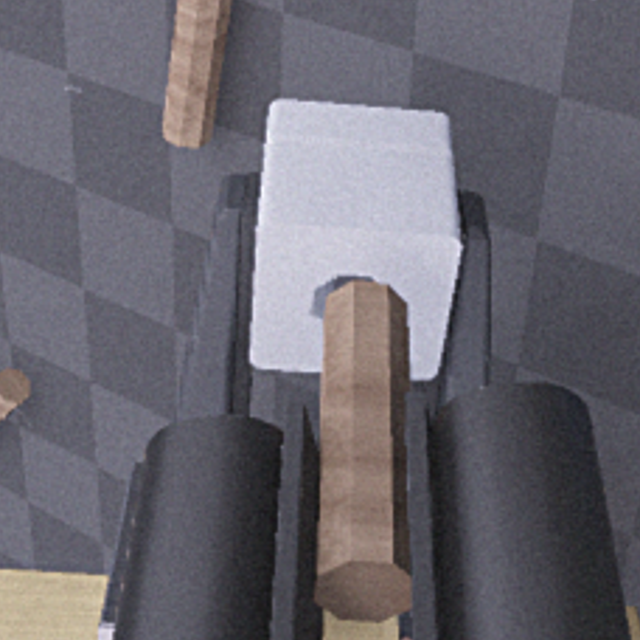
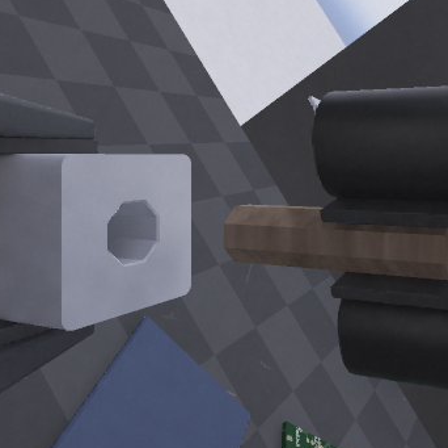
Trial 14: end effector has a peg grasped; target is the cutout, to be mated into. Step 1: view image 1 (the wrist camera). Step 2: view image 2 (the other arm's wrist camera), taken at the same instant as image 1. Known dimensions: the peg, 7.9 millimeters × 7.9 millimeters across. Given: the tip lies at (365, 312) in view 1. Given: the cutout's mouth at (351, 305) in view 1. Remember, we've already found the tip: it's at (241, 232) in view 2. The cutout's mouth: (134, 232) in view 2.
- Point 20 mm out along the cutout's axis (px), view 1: (349, 447)
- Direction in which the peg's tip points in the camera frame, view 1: [0.00, -0.64, 0.76]
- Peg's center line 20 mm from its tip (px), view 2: (367, 240)
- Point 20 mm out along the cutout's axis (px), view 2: (257, 240)
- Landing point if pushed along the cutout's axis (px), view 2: (183, 229)
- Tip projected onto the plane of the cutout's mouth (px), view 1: (365, 241)
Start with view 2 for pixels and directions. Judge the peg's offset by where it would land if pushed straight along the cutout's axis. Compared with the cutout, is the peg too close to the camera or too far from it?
Too far
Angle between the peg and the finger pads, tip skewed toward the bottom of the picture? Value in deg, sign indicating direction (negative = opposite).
0
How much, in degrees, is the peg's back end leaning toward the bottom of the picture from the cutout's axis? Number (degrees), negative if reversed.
0
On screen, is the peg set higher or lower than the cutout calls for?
higher
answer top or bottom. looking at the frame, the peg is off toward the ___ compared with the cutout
top
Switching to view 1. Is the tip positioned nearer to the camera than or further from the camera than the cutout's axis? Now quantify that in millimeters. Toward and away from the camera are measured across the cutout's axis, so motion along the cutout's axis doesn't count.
Nearer, 9 mm
